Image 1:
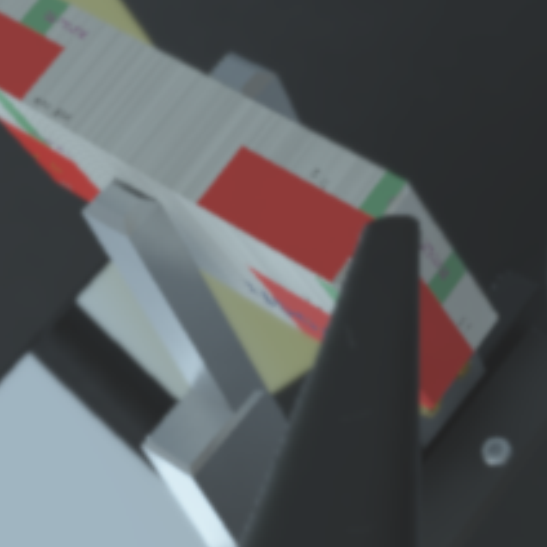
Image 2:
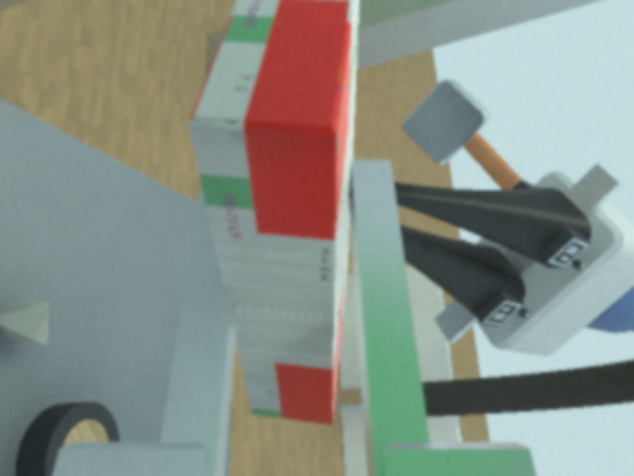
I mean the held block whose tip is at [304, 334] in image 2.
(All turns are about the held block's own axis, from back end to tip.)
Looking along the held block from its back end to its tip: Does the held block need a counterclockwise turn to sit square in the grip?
yes

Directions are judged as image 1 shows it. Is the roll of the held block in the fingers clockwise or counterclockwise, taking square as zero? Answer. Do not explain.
counterclockwise
